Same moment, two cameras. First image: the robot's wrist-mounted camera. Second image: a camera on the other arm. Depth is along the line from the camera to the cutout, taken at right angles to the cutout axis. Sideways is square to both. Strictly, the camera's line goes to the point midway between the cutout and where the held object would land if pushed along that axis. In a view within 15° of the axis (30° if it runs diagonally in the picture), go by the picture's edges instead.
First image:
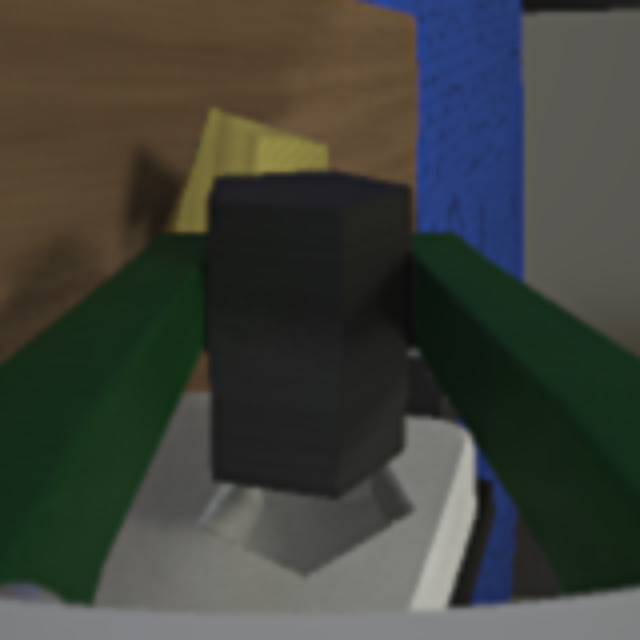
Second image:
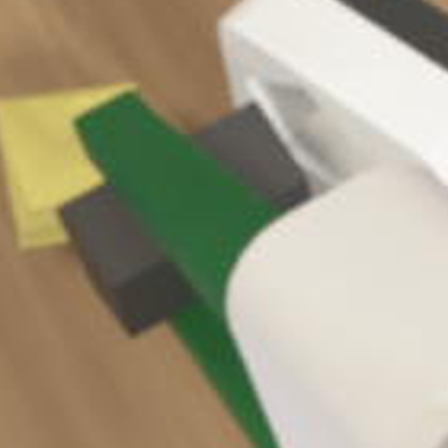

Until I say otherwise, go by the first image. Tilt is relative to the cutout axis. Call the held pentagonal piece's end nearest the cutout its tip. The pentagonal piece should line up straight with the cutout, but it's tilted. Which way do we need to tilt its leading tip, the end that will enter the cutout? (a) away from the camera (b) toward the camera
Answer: a
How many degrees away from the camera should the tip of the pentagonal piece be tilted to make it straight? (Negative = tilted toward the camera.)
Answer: 14°
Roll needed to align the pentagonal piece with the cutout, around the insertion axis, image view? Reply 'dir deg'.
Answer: cw 22
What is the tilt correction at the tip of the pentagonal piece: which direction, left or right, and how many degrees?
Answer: Right, 9°
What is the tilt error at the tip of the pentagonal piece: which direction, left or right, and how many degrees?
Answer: Left, 9°
